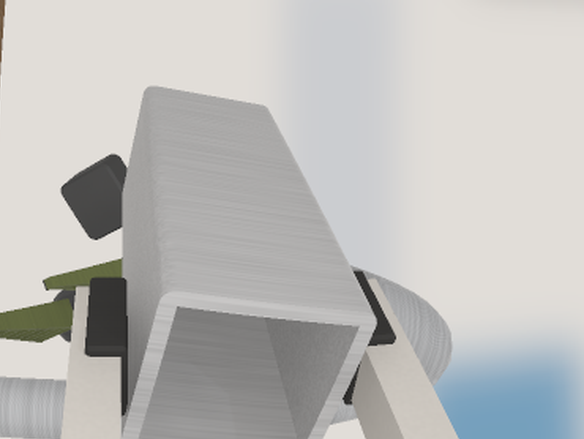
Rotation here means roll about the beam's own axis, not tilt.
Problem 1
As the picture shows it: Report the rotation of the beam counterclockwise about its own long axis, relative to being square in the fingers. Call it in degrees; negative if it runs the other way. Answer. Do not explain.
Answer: -11
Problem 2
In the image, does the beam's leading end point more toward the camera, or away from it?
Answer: Away
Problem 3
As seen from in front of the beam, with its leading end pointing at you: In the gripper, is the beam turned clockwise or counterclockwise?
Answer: Counterclockwise
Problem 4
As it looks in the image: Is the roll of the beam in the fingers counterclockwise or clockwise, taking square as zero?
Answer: Clockwise
